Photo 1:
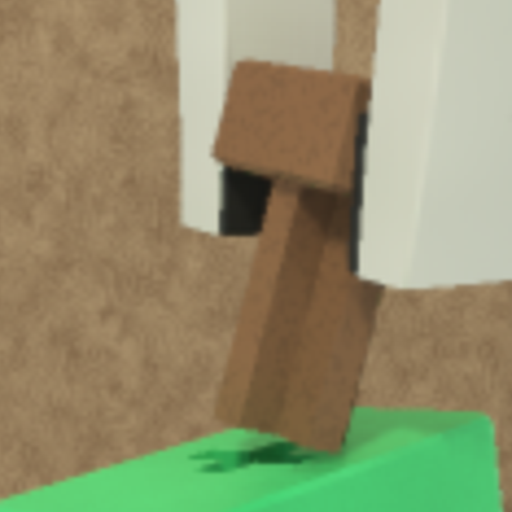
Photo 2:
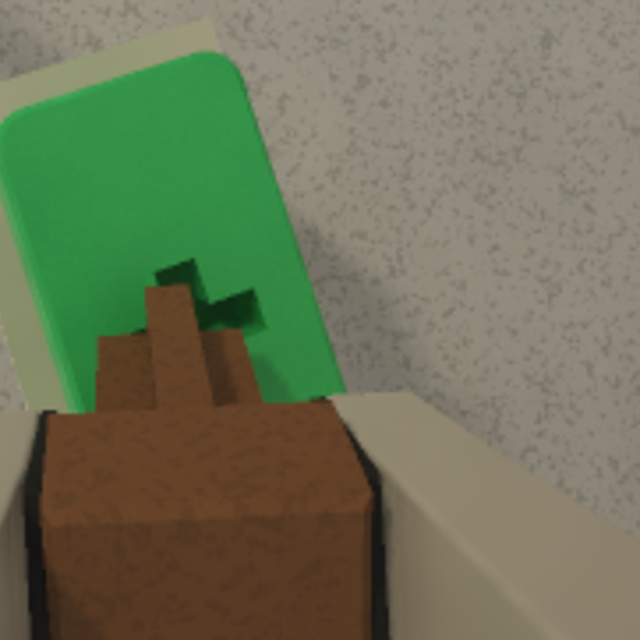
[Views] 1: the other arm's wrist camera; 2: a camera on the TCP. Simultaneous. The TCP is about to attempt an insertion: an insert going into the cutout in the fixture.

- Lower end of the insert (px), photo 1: (279, 432)
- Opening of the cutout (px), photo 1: (252, 456)
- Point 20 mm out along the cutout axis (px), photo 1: (238, 319)
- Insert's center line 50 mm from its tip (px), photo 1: (365, 95)
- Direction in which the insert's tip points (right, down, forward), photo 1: [-0.25, 0.96, -0.06]
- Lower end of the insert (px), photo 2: (169, 352)
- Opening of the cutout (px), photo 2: (196, 332)
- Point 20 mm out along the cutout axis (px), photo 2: (238, 359)
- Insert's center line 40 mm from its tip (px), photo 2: (199, 557)
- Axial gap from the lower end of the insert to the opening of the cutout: 3.7 mm
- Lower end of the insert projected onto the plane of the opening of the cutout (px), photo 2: (163, 347)
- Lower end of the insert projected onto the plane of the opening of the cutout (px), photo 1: (281, 458)
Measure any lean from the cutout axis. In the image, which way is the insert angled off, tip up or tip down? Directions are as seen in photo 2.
Tip up
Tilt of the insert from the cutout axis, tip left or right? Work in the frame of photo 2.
Right
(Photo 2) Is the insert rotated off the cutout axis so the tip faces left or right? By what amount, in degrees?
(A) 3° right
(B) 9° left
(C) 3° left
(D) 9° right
D
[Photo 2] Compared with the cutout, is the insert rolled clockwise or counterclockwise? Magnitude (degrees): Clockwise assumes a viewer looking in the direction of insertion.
Clockwise, 14°
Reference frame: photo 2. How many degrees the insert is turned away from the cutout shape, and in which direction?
14° clockwise
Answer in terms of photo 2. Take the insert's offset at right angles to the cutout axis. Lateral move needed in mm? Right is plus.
4.8 mm
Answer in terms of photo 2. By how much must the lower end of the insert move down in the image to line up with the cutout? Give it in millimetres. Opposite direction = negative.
-1.9
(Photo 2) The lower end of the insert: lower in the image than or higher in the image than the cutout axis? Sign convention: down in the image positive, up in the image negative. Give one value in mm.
1.9
